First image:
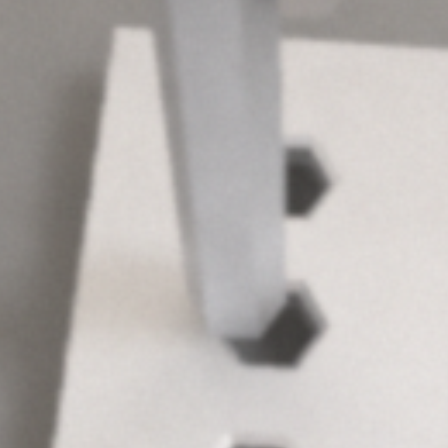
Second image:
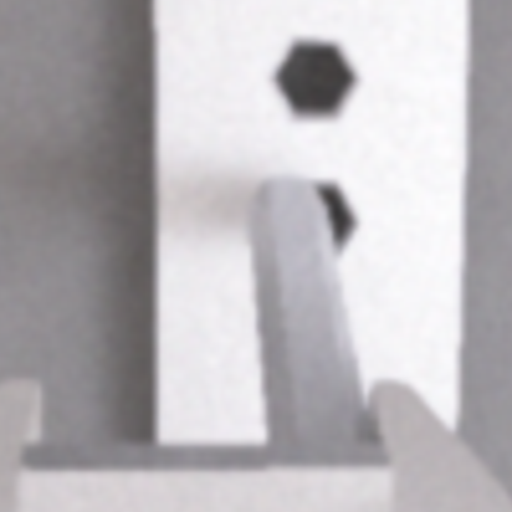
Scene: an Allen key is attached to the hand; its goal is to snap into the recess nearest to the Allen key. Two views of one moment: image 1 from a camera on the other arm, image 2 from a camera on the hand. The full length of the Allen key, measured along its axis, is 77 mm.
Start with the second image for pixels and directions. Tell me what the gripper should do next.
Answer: Tilt the Allen key's rear end 8° toward the top of the picture, pivoting on its tip. Shift the Allen key 3.3 mm to the right and 2.0 mm toward the bottom of the picture. Then push it straight in.

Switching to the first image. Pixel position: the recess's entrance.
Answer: (269, 322)

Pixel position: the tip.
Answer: (237, 299)

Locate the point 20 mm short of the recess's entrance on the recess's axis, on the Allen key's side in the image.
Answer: (266, 204)

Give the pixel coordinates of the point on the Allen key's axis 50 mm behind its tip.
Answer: (215, 28)

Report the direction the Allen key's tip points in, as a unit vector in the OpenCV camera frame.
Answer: [-0.03, 0.33, 0.94]

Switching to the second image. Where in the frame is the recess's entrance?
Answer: (313, 222)

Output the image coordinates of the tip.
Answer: (286, 207)

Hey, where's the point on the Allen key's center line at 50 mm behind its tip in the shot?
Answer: (312, 385)

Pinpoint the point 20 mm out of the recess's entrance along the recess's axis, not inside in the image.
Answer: (323, 259)

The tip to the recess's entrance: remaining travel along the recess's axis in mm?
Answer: 0.7 mm

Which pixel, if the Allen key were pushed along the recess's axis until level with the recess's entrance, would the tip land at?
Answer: (286, 206)

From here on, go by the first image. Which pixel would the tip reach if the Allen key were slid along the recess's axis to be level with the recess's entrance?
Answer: (237, 303)
